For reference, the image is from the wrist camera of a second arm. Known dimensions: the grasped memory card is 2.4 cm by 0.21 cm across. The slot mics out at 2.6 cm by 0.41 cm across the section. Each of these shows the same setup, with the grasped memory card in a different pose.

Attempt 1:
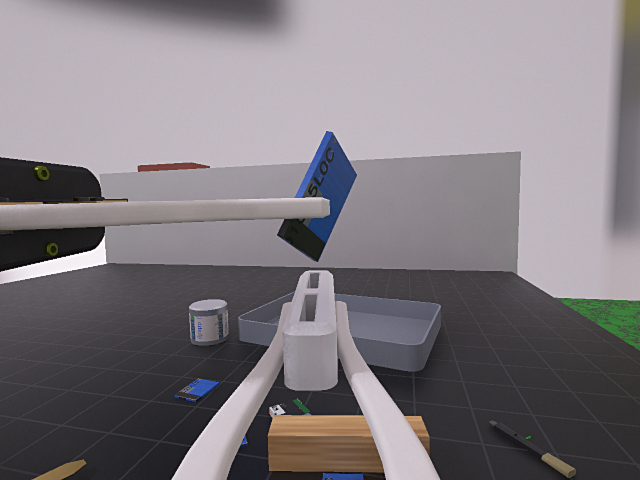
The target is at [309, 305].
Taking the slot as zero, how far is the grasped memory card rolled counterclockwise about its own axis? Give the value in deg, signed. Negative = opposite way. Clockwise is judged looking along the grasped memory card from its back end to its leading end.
-26
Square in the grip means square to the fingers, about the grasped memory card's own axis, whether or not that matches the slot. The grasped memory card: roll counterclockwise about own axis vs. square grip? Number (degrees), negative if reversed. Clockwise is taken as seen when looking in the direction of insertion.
-30
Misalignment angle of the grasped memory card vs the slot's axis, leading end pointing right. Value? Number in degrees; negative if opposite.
-26
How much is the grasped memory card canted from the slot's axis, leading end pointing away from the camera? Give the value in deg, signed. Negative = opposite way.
-16
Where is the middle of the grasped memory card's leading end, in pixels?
[299, 250]

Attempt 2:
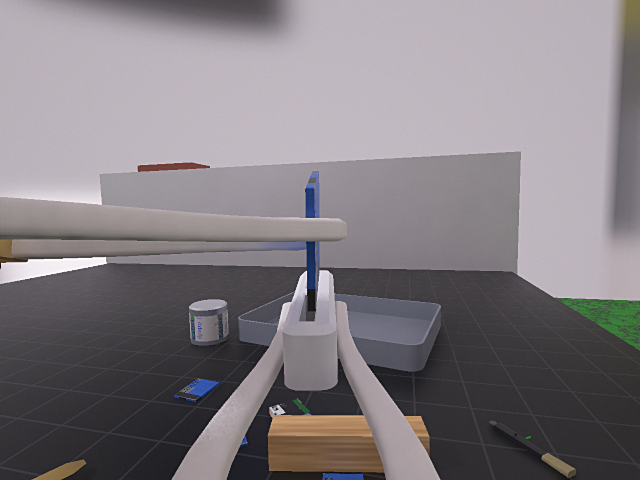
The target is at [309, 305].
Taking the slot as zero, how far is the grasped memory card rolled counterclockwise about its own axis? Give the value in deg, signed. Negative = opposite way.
-1
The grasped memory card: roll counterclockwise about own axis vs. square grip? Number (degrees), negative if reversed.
-26
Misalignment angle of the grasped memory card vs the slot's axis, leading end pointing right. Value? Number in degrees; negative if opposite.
-1
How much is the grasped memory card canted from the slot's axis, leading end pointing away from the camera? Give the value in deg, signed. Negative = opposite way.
13
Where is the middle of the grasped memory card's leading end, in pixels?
[314, 289]

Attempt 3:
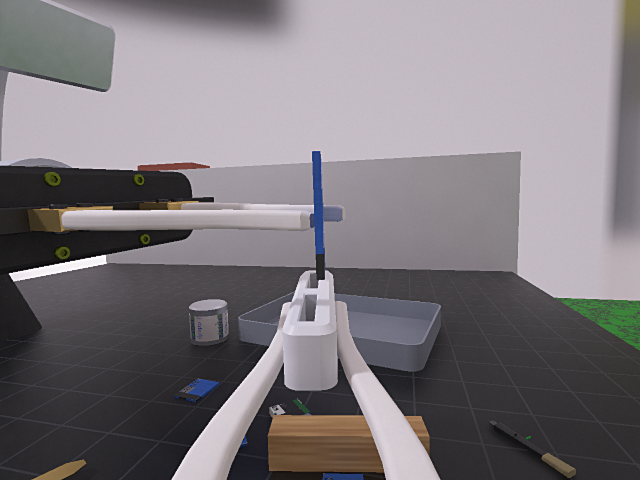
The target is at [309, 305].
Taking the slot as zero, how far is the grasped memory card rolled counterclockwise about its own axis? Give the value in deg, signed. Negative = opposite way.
0
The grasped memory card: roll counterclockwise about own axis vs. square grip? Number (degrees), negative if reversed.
23
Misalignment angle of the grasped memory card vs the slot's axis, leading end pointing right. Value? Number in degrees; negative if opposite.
0
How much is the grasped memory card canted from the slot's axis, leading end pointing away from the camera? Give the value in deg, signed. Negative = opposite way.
-3
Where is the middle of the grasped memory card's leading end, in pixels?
[321, 272]

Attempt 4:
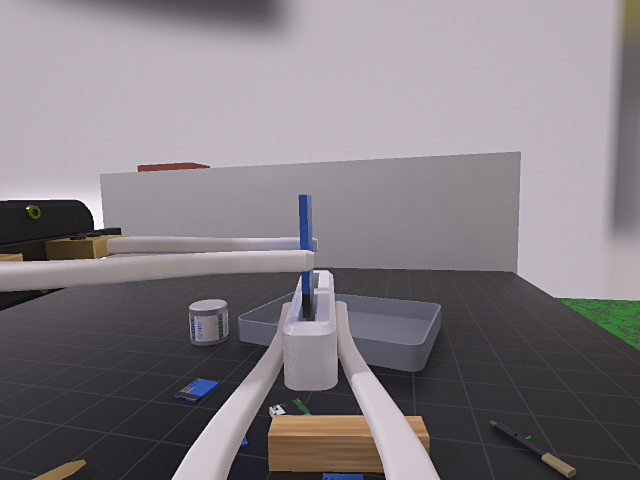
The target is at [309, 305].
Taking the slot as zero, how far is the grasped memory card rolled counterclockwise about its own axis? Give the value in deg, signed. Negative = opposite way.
0
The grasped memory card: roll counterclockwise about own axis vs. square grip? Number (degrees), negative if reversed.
0
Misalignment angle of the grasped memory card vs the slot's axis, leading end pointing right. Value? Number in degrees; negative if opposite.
0
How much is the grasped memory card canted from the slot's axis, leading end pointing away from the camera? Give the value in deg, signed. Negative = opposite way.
0
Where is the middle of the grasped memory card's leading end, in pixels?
[309, 304]

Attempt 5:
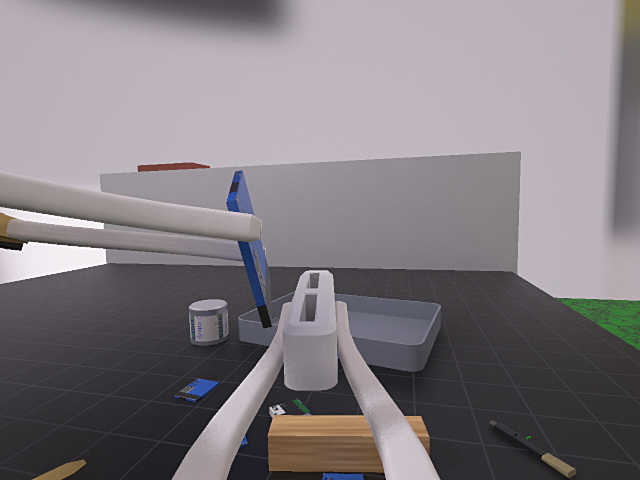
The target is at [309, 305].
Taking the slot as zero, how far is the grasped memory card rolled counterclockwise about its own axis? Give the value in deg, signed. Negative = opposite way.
8
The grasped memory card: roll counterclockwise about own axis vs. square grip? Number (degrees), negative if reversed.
-7
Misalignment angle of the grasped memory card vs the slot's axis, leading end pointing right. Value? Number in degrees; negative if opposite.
10
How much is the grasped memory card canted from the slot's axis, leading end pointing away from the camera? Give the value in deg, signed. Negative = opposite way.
18
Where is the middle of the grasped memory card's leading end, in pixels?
[267, 299]

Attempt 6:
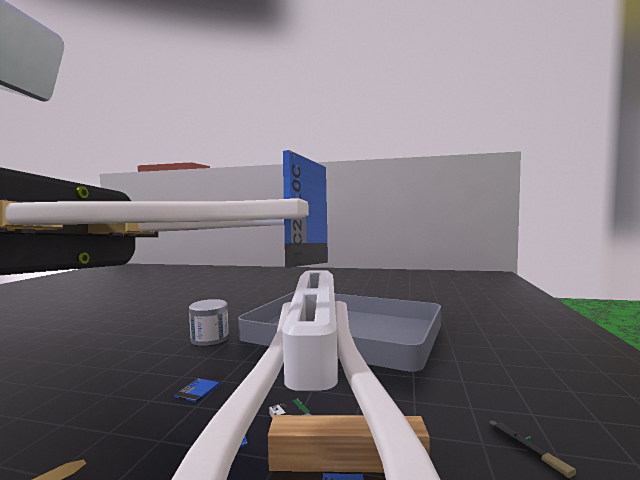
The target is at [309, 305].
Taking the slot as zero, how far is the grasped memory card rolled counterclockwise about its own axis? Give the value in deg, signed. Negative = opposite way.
-24
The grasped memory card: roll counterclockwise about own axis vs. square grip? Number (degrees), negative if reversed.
-16
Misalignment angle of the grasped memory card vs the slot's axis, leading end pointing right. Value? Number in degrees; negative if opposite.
-1
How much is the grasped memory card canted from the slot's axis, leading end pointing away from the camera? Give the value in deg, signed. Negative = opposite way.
-8
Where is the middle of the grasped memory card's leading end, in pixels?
[308, 264]

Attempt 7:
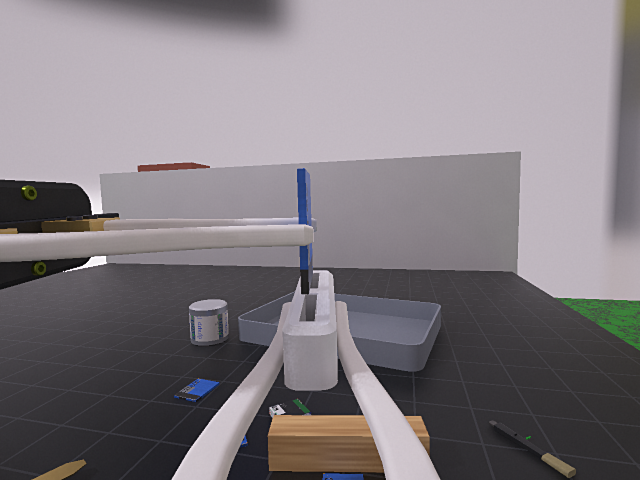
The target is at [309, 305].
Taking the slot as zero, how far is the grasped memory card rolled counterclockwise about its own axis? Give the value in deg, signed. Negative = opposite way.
0
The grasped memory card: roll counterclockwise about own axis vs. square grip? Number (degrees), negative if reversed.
0
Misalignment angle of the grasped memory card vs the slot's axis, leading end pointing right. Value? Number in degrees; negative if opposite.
0
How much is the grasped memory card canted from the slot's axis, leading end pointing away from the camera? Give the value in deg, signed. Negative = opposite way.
0
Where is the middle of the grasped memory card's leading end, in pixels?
[307, 283]

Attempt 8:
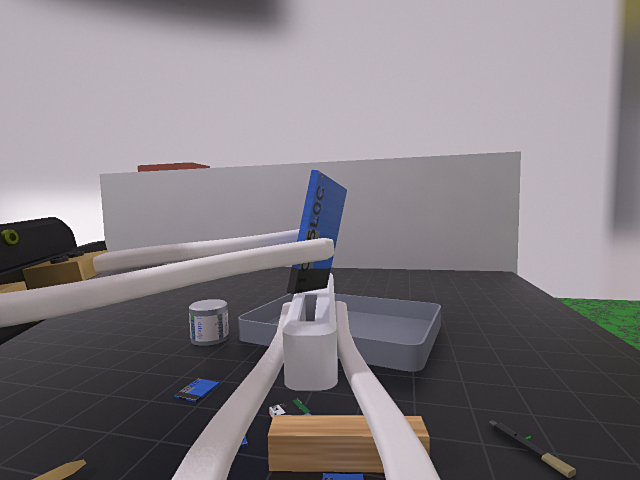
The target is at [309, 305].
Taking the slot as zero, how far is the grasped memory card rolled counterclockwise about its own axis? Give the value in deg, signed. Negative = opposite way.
-21
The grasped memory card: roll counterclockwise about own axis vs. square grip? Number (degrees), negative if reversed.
-28
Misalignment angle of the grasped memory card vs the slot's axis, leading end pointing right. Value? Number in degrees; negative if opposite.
-13
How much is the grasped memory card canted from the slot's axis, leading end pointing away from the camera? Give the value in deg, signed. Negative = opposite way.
-6
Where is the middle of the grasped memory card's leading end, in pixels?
[308, 290]
